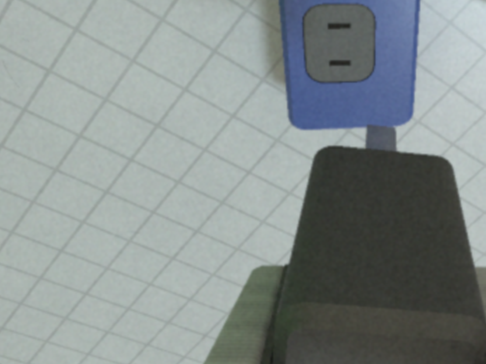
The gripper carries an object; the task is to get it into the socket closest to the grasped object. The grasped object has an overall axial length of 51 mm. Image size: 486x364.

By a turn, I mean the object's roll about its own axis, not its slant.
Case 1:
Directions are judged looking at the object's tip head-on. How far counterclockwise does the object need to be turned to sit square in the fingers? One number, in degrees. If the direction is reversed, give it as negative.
-6
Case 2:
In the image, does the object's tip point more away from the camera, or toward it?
away
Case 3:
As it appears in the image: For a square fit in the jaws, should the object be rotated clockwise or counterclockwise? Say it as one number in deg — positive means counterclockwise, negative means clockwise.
6
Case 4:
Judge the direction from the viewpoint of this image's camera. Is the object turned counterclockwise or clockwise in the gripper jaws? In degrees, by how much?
clockwise, 6 deg
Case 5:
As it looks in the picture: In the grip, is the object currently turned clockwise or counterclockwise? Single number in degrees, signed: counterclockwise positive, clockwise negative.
-6
